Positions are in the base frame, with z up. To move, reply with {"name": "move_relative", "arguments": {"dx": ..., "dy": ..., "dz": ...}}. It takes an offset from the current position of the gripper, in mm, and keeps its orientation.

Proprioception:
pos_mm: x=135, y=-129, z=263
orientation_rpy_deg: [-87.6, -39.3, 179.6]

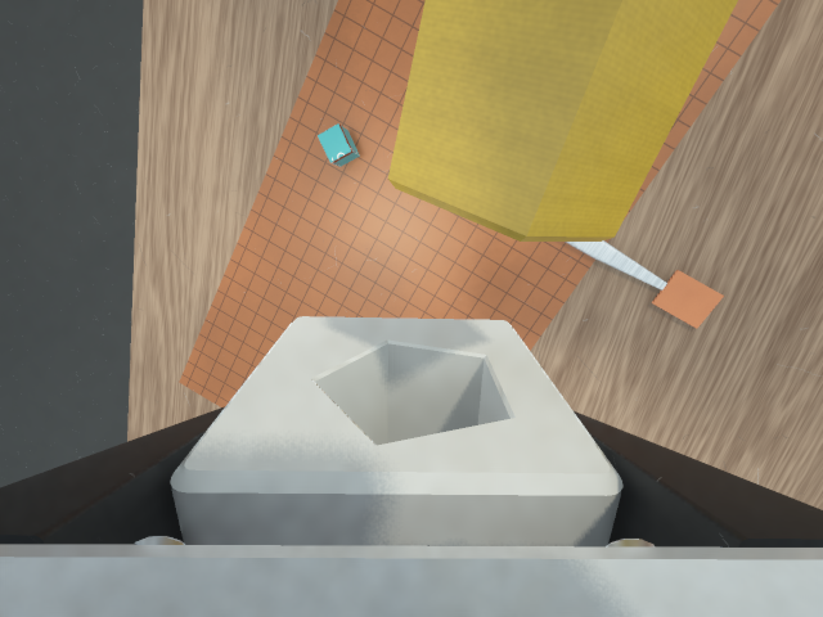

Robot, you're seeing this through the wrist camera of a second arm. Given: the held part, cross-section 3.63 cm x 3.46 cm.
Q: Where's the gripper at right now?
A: x=135, y=-129, z=263
